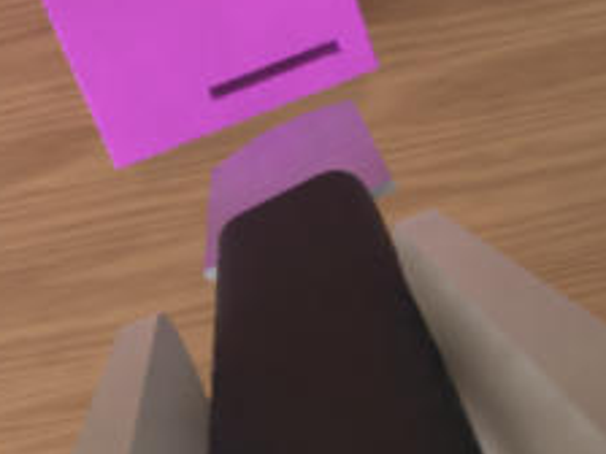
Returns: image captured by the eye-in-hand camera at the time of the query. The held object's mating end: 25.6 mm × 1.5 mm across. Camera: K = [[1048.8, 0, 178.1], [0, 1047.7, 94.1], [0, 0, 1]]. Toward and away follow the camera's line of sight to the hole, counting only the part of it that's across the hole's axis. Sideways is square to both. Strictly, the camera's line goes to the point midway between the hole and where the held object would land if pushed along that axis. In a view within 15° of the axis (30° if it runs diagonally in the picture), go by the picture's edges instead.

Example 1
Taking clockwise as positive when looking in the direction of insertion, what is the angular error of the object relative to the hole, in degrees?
-7°
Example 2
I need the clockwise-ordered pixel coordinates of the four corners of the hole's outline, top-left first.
(209, 89), (338, 38), (342, 50), (214, 100)
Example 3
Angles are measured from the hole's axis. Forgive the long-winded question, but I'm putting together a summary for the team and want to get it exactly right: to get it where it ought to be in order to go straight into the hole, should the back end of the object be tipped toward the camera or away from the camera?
Away
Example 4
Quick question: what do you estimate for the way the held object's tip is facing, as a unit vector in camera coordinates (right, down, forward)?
[0.05, -0.20, 0.98]
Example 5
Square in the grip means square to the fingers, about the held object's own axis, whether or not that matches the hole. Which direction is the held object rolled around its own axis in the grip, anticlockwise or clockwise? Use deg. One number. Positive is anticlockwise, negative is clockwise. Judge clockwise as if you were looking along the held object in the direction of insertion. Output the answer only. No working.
7
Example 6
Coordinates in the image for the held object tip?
(281, 127)
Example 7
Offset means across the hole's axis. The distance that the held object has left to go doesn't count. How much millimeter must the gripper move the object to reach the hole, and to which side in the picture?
4.0 mm to the right
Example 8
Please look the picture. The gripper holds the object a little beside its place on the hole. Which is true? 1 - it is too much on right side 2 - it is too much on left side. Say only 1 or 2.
2
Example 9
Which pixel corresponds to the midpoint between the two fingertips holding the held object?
(309, 348)
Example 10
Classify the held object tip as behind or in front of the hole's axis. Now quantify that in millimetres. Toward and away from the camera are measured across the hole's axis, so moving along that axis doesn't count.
0.6 mm behind
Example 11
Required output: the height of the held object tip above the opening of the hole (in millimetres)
27.5
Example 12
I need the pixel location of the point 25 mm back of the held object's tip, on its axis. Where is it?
(288, 167)
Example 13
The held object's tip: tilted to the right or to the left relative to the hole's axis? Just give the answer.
Right
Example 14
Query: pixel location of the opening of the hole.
(275, 69)
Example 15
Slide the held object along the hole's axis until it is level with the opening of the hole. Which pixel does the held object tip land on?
(259, 82)
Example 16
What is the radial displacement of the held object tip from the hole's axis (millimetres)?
4.1
